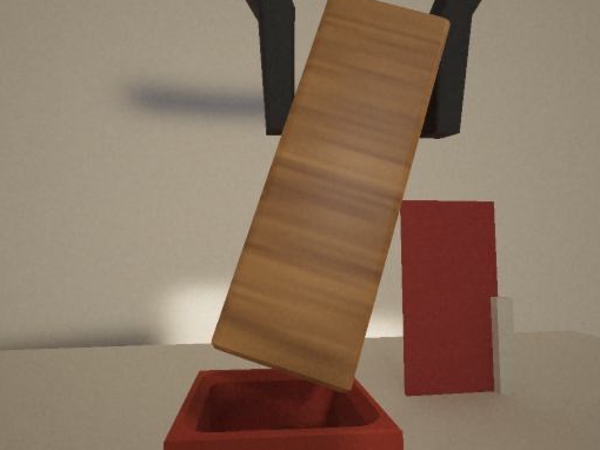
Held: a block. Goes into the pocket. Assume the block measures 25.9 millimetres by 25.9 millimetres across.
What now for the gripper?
Swing the block's tail end 18 degrees left and 4 degrees to the near side, pivoting on its tip. Roll it 6 degrees counterclockwise, as seen from its tail end. Then push it straight in.

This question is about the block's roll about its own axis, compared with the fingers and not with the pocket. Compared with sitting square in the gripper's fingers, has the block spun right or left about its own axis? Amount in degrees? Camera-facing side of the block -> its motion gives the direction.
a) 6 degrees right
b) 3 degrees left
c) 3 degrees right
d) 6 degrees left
d
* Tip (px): [280, 358]
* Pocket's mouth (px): [278, 393]
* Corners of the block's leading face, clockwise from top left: [213, 348], [233, 333], [330, 366], [345, 393]
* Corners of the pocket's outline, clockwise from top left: [211, 373], [335, 370], [373, 420], [191, 427]
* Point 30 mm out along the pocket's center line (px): [277, 244]
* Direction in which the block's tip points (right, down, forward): [-0.31, 0.94, -0.17]
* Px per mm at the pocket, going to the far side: 1.7
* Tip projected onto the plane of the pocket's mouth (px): [280, 393]
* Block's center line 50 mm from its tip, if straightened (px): [278, 122]
